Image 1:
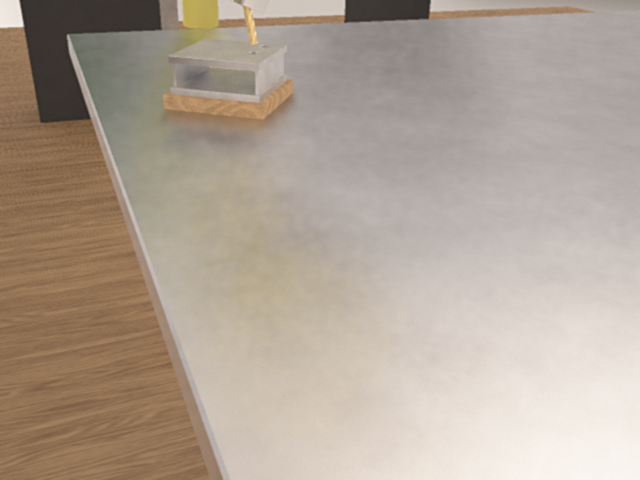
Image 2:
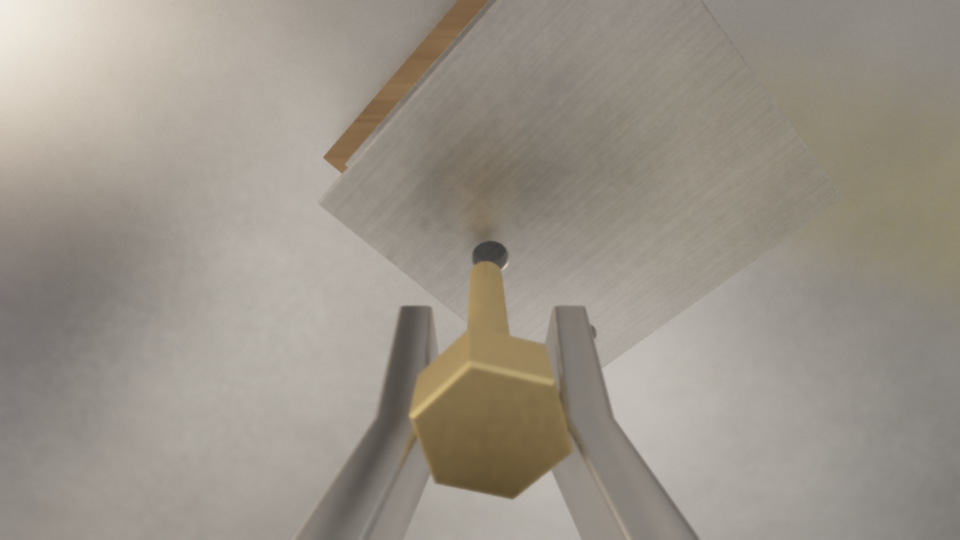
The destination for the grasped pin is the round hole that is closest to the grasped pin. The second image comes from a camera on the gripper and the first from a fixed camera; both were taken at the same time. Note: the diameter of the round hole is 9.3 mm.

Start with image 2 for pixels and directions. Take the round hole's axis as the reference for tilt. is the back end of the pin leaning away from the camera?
no
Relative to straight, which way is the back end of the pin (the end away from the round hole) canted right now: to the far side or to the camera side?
Camera side
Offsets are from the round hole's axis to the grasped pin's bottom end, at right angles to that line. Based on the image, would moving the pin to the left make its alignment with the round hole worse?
Yes
